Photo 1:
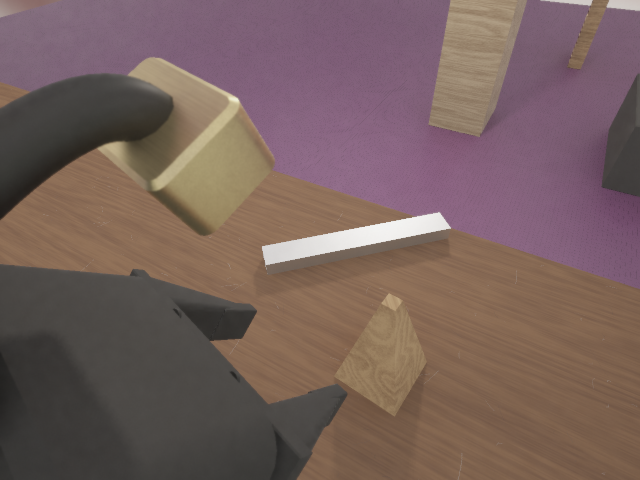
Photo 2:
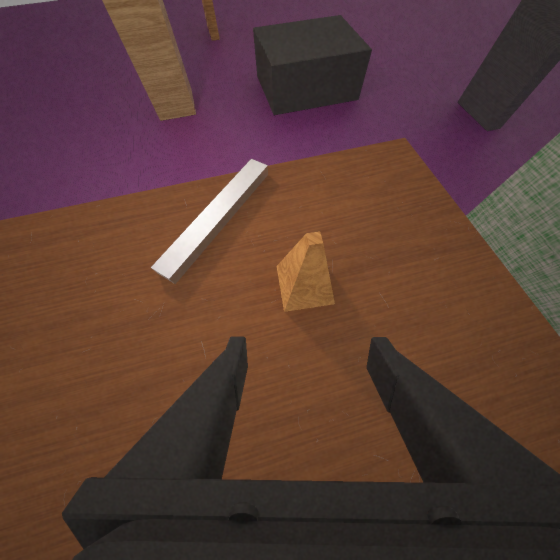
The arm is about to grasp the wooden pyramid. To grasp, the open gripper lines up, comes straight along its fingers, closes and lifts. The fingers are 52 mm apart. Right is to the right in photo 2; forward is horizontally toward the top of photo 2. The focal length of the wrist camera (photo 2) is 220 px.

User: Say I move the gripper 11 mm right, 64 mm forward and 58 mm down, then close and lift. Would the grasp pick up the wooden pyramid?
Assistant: Yes.
